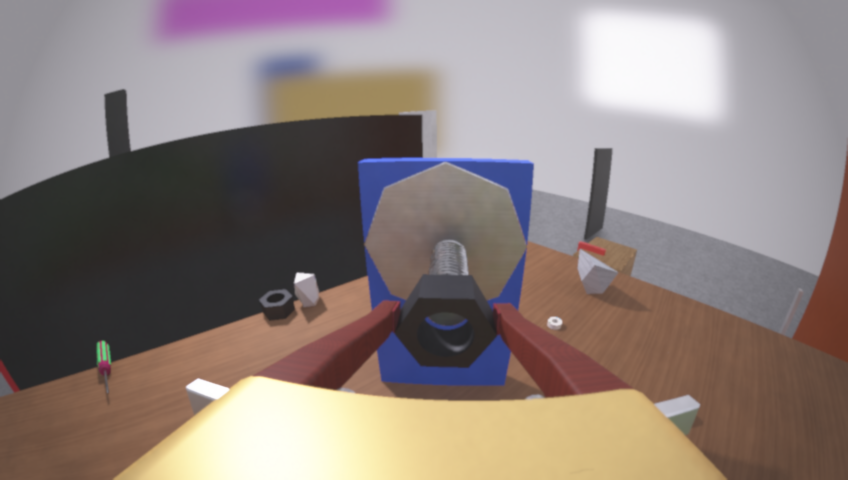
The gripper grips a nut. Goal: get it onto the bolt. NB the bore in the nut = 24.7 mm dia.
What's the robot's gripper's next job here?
It's lined up and straight, so guide it straight on.
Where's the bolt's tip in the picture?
[447, 308]
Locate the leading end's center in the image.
[446, 309]
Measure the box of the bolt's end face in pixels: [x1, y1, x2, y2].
[425, 289, 469, 325]
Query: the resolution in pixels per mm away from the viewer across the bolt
1.7
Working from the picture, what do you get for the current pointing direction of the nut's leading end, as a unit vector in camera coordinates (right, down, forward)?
[0.08, -0.37, 0.93]
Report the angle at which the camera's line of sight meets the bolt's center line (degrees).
34
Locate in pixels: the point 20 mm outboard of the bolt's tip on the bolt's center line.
[446, 333]
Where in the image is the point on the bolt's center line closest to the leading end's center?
[447, 309]
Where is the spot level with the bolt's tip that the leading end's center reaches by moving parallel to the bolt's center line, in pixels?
[446, 308]
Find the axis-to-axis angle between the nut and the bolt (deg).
0
